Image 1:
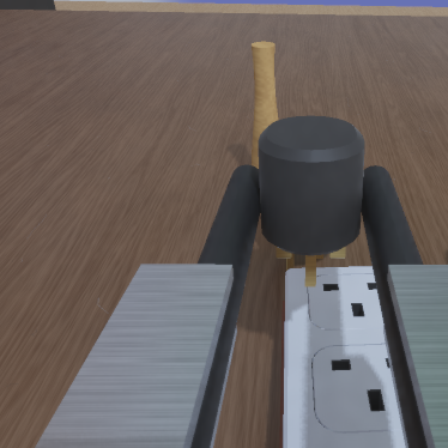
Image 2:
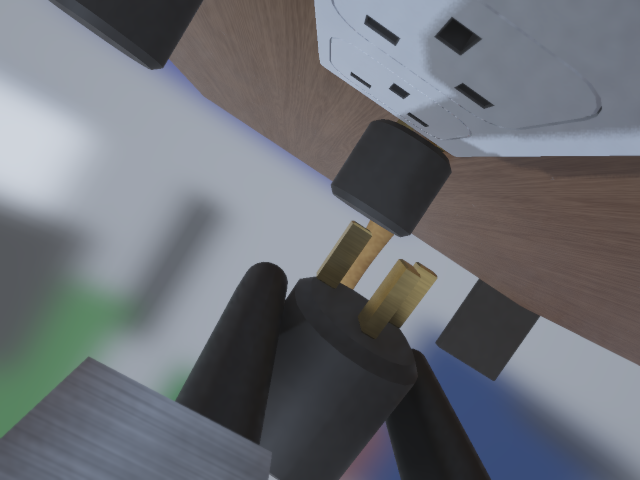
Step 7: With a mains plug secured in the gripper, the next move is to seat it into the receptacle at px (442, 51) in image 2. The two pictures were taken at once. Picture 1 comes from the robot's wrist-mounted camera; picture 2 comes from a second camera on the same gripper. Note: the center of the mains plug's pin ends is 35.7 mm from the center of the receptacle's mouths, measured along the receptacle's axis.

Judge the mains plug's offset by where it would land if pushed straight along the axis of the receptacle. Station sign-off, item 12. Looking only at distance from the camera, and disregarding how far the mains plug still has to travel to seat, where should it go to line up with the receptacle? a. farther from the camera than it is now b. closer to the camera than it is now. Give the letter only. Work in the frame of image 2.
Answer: b
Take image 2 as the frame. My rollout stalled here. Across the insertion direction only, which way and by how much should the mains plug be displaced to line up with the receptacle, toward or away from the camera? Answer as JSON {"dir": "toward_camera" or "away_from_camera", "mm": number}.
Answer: {"dir": "toward_camera", "mm": 28}
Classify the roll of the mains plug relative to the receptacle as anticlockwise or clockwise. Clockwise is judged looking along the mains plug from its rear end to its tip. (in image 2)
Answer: Clockwise
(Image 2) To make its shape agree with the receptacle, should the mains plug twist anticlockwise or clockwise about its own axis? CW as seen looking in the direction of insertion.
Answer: Anticlockwise
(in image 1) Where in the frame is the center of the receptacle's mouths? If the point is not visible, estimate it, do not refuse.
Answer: [372, 383]
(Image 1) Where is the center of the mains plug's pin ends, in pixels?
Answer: [310, 269]
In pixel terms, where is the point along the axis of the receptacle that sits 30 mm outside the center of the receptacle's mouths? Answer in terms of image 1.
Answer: [377, 320]
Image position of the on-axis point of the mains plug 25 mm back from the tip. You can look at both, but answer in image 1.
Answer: [311, 213]
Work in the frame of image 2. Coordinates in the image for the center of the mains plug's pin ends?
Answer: [403, 257]
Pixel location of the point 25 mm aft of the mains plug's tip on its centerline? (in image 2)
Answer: [348, 334]
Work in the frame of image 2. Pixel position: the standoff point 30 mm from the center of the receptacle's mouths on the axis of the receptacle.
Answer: [344, 198]
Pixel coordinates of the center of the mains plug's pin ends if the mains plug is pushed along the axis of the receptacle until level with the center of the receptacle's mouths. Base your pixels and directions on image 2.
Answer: [492, 134]
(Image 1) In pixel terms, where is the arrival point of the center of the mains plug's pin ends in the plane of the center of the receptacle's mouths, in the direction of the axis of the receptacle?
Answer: [310, 340]
